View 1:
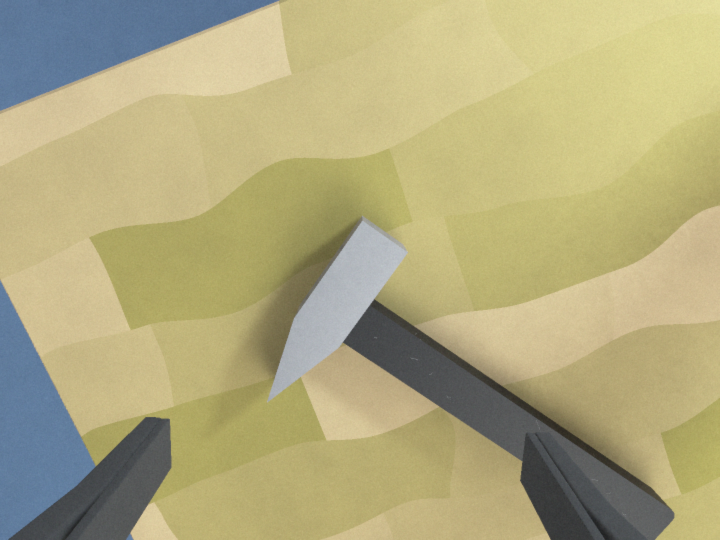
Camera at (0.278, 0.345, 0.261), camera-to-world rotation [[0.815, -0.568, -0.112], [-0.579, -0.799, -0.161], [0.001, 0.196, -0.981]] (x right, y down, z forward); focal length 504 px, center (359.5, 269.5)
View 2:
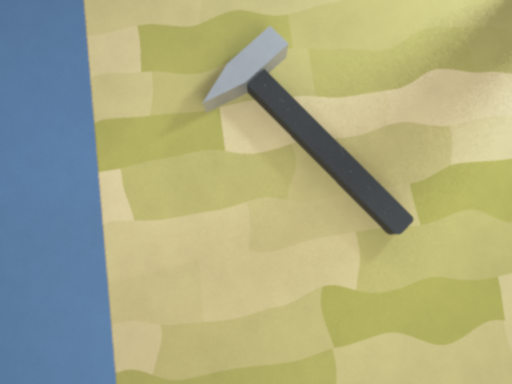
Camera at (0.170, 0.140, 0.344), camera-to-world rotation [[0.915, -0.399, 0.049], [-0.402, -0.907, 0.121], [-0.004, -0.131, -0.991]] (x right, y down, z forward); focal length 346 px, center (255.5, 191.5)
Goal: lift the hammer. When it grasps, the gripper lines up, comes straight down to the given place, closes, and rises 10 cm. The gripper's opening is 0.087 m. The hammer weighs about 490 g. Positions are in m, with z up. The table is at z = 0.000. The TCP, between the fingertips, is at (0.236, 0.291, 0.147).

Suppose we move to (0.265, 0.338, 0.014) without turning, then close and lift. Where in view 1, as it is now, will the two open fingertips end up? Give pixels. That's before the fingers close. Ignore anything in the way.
(255, 193) and (434, 201)

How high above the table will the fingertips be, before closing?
0.014 m

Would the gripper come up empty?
Yes
